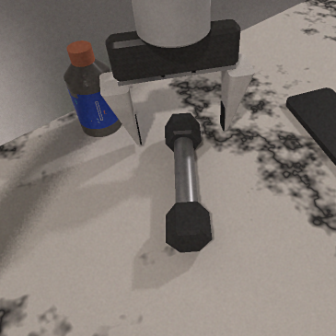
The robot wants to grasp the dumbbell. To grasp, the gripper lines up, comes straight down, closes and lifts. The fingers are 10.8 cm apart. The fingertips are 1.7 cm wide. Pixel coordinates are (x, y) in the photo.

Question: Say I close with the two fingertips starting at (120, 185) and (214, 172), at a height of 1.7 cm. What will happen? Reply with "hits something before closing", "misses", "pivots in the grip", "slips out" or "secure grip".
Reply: secure grip
